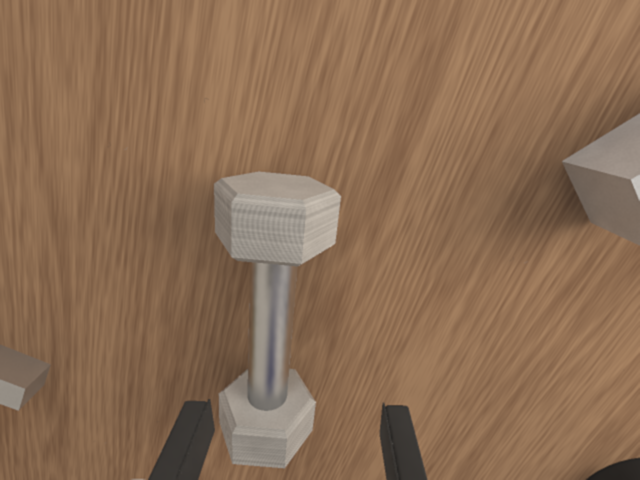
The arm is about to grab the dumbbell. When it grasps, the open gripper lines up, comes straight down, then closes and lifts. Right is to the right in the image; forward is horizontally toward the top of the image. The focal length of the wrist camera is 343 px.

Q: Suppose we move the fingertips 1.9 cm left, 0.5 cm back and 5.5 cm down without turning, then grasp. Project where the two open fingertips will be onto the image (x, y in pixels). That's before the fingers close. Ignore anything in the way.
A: [211, 332] and [329, 335]

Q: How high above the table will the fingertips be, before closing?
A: 3.4 cm

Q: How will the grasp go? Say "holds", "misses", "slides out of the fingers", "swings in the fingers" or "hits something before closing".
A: slides out of the fingers
